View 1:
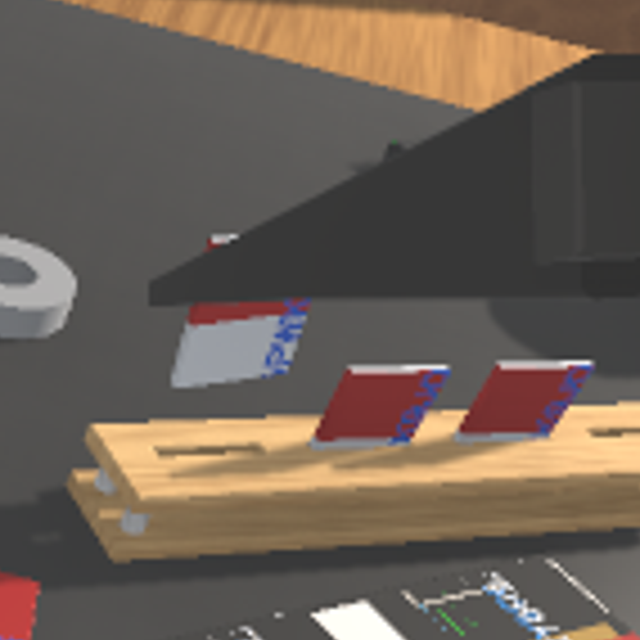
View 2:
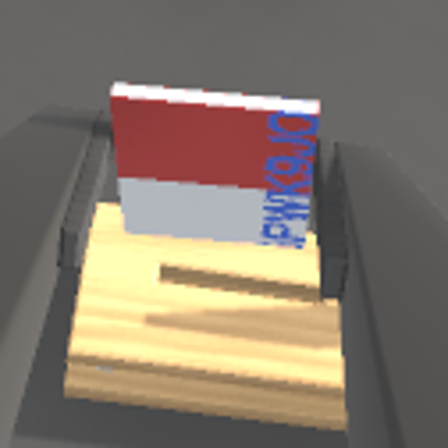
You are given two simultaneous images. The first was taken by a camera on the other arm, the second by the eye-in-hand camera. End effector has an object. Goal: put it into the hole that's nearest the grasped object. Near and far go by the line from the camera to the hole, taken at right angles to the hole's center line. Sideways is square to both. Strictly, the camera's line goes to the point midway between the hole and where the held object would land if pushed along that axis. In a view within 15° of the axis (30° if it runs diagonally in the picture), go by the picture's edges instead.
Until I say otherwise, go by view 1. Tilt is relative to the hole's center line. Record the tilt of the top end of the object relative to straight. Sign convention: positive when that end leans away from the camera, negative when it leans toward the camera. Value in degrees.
-3.6°

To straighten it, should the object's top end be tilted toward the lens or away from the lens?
Away from the lens, 3.6 degrees.

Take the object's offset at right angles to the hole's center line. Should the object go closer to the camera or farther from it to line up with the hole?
Farther

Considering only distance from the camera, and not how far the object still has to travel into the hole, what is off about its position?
It is too close to the camera

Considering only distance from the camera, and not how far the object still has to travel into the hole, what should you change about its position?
Move it farther from the camera

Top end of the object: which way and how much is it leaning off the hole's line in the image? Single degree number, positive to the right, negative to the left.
-6.1°

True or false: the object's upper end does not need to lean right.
false

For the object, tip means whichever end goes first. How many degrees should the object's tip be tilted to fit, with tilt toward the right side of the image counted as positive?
-6.1°

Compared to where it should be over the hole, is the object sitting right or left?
left

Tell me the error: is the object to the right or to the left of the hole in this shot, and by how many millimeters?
To the left, 2.2 millimeters
